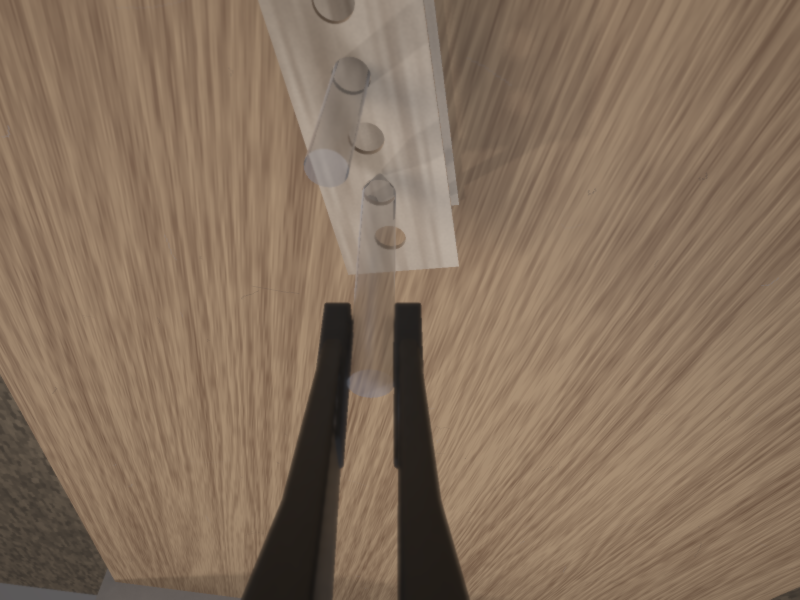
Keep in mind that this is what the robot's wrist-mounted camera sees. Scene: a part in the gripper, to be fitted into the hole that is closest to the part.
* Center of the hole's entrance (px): [379, 192]
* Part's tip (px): [379, 177]
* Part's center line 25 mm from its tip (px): [377, 233]
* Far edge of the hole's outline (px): [377, 205]
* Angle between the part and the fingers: 0 degrees
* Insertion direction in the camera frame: [0.07, -0.73, 0.68]
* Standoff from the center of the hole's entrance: 1 mm
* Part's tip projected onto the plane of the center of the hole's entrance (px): [380, 174]
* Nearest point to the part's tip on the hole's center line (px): [378, 194]
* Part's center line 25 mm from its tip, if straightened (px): [370, 235]

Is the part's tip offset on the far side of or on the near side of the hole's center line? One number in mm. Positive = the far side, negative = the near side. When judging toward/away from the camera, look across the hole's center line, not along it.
-6

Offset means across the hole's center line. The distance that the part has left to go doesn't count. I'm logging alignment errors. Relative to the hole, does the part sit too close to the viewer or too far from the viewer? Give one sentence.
It sits too close to the viewer.

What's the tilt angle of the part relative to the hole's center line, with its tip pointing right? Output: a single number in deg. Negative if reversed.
-4

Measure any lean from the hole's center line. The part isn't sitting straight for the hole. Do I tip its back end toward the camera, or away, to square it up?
Away

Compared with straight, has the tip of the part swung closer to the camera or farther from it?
farther
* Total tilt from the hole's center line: 4 degrees
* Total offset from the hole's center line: 6 mm
